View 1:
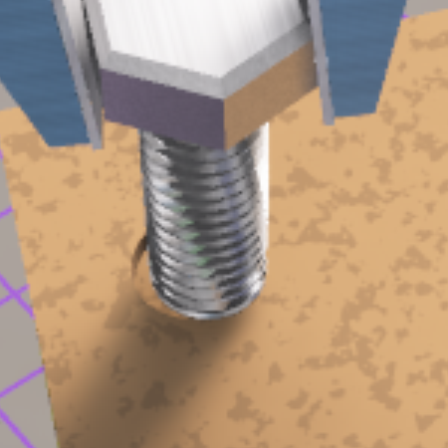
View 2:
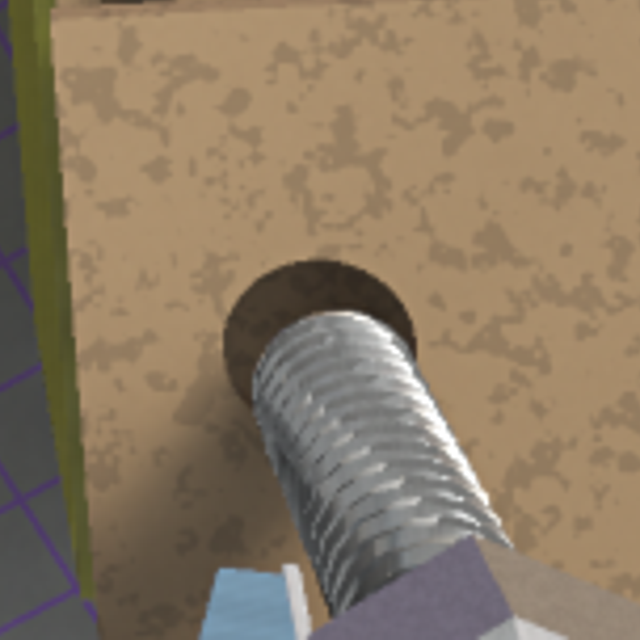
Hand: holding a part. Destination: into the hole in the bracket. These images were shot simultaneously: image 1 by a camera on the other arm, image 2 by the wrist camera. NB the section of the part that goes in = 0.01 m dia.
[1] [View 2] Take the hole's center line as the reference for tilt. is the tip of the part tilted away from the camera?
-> no
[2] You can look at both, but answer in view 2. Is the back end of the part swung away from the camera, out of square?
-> Yes
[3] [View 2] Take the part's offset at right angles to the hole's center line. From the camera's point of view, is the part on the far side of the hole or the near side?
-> The far side
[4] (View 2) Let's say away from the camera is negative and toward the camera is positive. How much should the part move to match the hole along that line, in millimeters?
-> +2 mm
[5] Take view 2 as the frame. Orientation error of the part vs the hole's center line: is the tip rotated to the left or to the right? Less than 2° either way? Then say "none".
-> left
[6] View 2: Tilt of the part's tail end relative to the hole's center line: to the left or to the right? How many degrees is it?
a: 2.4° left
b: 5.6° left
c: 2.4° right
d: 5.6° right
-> d
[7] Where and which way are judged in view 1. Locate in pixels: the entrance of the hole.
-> [198, 262]
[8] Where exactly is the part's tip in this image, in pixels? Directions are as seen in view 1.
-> [208, 274]
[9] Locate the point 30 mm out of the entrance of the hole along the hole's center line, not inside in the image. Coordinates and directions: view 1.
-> [143, 20]
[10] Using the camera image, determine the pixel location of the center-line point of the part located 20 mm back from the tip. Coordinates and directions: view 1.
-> [202, 119]
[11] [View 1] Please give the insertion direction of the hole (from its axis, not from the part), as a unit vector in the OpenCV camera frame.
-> [0.06, 0.51, 0.86]
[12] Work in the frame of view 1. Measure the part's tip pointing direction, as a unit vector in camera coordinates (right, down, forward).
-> [-0.05, 0.52, 0.86]
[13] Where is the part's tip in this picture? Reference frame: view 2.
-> [332, 383]
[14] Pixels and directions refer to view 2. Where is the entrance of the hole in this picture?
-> [319, 348]
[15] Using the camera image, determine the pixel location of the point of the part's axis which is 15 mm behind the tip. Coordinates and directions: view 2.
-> [404, 544]
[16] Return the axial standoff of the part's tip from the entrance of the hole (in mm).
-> 1
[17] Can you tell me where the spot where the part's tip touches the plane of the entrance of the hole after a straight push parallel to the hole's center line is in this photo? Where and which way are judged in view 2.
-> [330, 378]
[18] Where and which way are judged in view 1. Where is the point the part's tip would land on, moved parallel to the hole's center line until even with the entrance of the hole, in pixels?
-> [209, 279]
